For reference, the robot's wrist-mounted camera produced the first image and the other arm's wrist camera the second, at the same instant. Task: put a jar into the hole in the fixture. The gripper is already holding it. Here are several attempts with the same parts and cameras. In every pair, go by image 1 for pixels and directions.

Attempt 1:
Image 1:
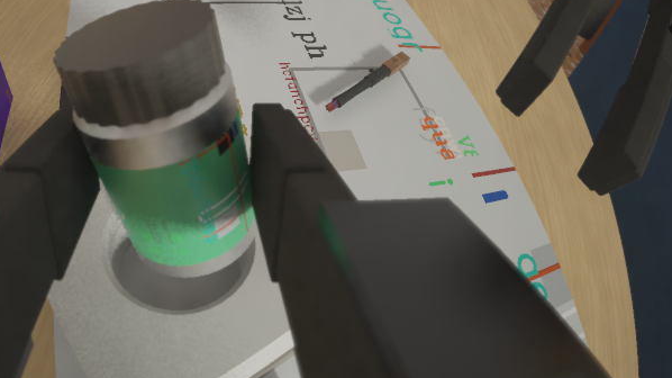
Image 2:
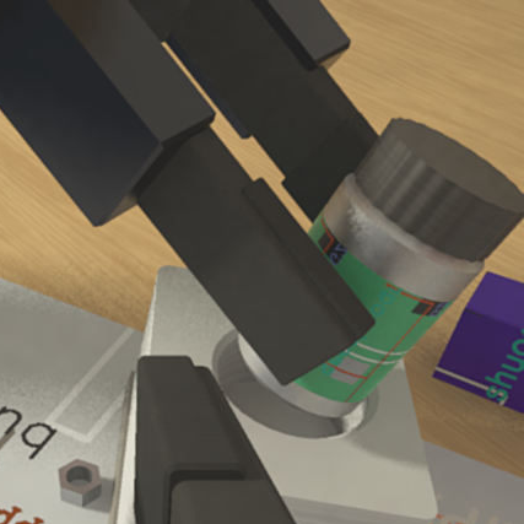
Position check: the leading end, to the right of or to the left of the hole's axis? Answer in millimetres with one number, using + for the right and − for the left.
5.3

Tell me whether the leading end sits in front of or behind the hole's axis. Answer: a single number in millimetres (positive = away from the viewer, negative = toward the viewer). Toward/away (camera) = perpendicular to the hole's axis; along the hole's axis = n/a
0.6
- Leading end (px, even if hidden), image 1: [196, 229]
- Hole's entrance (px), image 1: [177, 241]
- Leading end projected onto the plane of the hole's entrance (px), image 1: [195, 239]

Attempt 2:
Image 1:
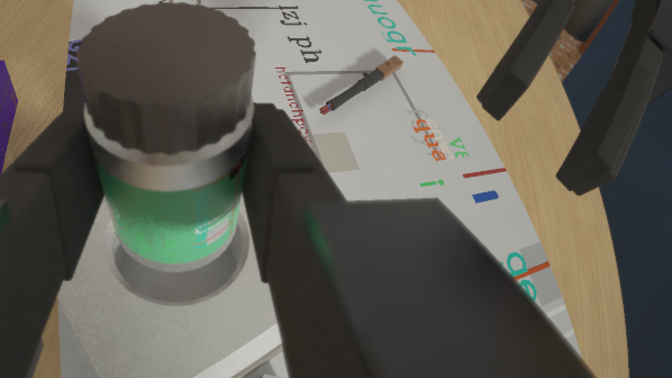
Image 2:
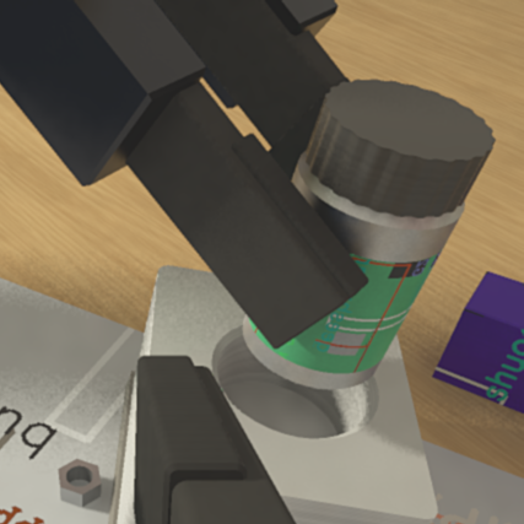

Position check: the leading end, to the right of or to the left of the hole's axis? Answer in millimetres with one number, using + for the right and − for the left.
0.0

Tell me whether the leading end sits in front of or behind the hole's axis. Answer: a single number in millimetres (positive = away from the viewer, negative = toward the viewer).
0.0
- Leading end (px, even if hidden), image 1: [175, 219]
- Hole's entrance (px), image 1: [176, 237]
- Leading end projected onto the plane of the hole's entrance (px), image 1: [176, 237]

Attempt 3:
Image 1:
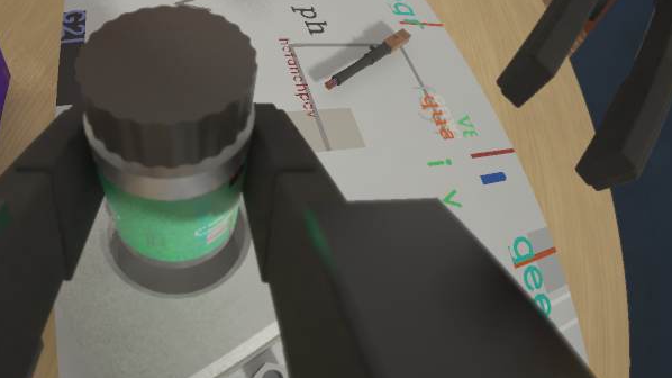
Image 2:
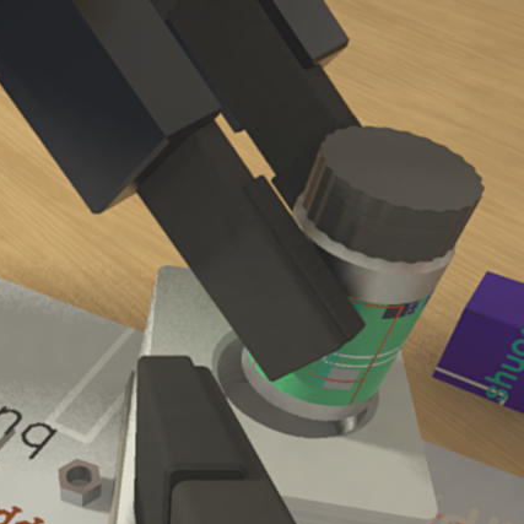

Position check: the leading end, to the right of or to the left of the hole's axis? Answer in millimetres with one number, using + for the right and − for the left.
0.2

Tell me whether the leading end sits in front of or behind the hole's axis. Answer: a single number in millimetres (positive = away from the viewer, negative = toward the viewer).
2.6
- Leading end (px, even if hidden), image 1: [175, 215]
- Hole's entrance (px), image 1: [175, 225]
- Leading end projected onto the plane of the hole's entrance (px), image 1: [175, 217]

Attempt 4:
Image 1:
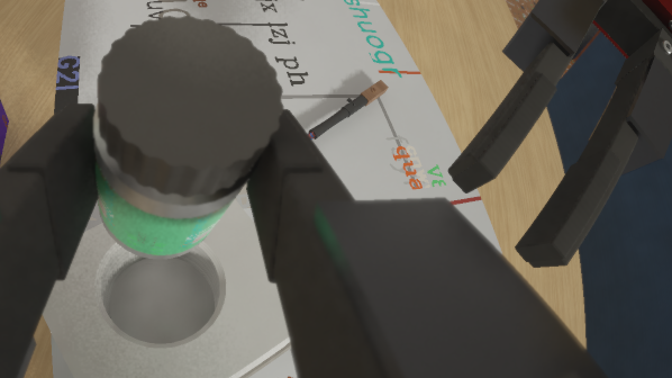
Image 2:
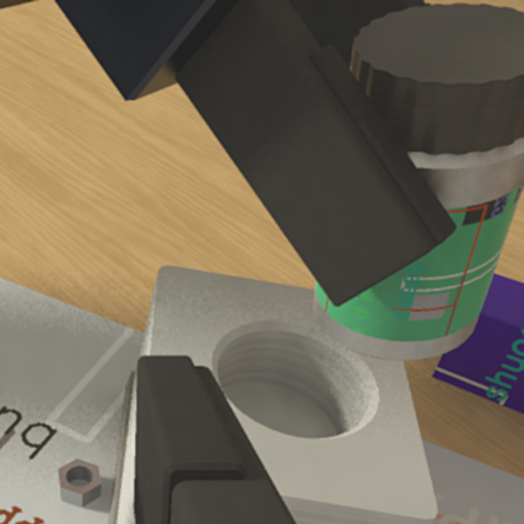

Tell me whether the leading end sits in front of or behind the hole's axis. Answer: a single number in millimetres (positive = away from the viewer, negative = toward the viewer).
14.8
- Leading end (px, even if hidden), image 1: [157, 203]
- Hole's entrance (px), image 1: [160, 284]
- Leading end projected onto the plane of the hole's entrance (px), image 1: [159, 245]

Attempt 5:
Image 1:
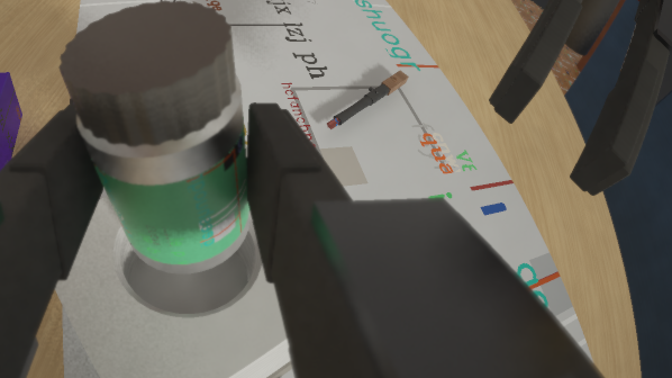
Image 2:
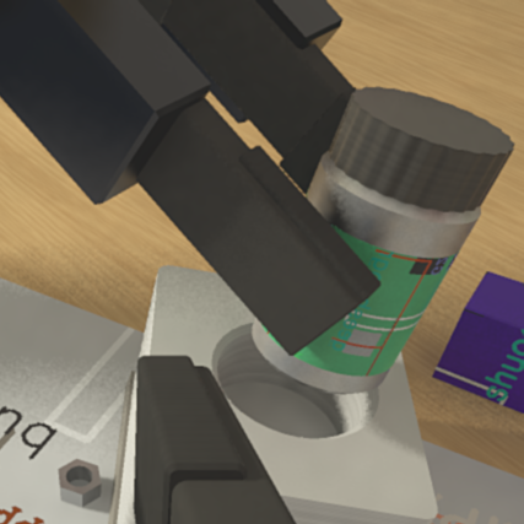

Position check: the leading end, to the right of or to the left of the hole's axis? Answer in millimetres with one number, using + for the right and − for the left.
0.3

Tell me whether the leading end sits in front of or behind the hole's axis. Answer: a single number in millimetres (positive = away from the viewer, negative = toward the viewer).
2.8
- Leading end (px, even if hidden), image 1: [188, 222]
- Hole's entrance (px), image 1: [187, 248]
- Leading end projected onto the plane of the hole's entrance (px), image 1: [188, 240]

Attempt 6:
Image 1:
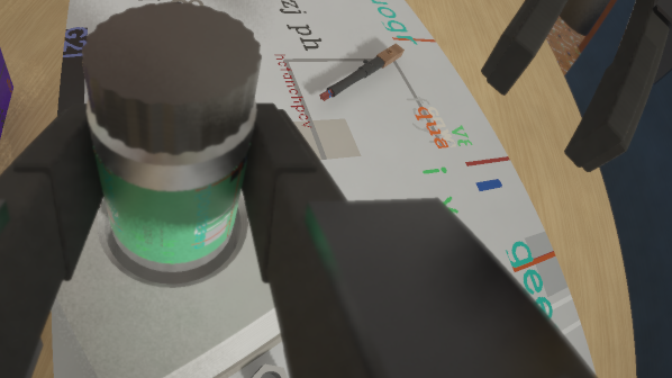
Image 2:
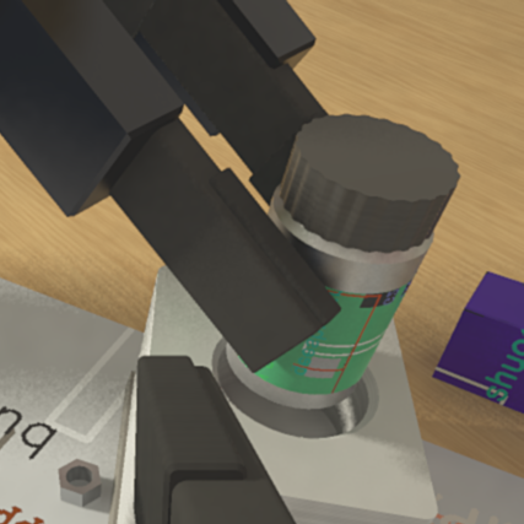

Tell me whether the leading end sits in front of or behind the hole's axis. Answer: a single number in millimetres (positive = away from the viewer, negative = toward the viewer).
-2.4
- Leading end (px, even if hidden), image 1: [172, 220]
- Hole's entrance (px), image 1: [172, 217]
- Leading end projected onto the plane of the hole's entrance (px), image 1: [172, 224]
